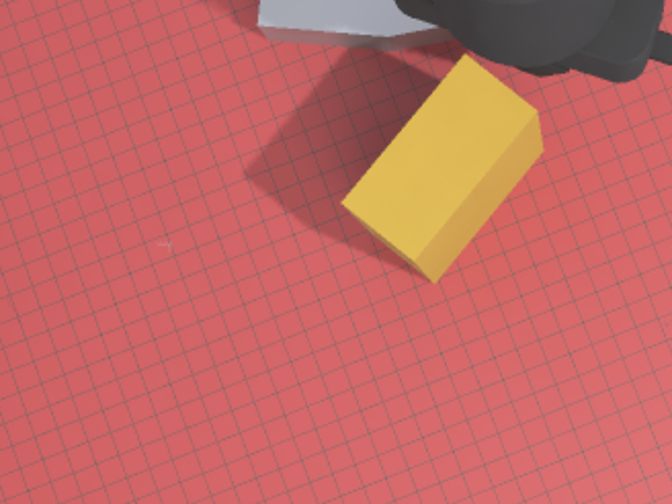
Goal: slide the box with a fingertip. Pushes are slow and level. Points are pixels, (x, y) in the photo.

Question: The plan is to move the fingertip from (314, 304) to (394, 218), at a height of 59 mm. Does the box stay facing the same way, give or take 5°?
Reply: Yes.
